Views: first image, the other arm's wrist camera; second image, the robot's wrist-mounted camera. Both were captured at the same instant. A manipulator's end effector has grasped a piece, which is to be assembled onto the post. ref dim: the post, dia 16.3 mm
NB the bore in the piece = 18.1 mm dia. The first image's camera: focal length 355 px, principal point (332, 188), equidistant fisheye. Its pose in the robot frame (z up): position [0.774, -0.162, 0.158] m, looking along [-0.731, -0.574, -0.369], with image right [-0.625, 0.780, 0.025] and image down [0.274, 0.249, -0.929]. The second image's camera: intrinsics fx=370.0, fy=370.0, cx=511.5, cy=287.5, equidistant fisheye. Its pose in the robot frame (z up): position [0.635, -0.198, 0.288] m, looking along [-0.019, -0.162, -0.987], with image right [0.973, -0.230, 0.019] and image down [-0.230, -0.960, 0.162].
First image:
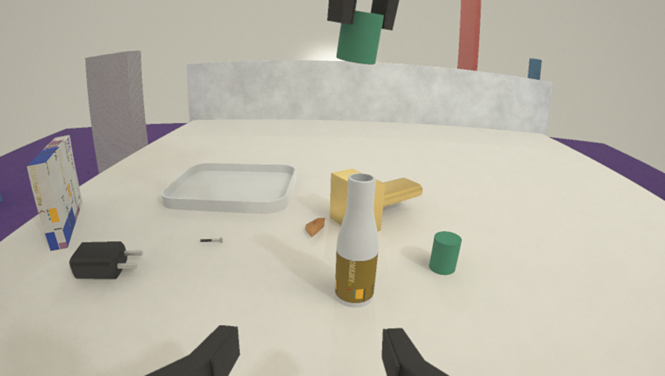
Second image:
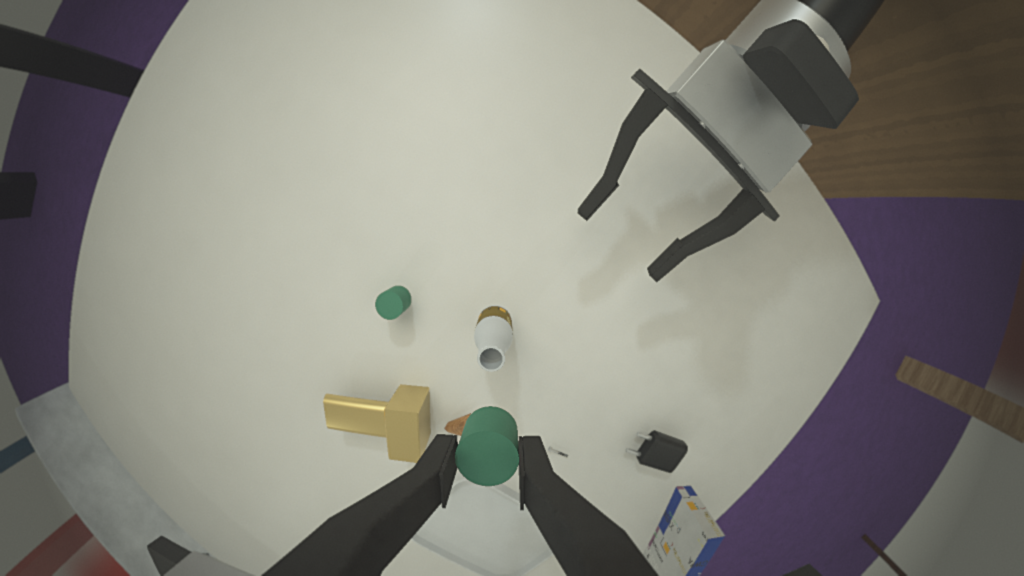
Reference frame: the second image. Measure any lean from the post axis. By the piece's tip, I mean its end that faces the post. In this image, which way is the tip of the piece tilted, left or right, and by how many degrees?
Right, 2 degrees
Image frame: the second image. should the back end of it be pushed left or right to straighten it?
right
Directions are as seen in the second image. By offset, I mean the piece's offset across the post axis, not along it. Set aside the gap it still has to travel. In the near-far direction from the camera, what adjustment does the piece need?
Move it nearer the camera.
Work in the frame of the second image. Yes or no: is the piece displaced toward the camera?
No
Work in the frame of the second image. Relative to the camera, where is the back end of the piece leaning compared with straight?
Toward the camera
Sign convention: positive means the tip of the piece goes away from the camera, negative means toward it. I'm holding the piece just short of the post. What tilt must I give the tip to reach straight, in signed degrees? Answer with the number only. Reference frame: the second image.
-9
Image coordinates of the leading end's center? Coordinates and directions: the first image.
(355, 60)
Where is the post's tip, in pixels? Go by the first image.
(361, 177)
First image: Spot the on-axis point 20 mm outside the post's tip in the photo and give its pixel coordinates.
(363, 144)
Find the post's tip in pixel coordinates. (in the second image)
(491, 358)
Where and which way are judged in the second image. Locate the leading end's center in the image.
(491, 430)
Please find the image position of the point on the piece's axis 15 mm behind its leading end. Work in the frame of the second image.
(489, 445)
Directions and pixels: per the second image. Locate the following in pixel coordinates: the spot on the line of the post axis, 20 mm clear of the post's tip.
(489, 372)
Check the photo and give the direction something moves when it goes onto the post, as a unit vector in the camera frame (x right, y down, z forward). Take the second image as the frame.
[-0.02, -0.16, 0.99]
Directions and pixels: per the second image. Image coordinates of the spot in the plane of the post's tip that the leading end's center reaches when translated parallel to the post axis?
(494, 370)
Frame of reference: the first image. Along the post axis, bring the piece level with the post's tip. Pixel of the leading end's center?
(351, 174)
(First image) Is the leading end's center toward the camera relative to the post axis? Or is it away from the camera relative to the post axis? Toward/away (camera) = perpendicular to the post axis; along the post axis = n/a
away
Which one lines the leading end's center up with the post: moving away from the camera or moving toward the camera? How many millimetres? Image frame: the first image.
toward, 4.0 mm
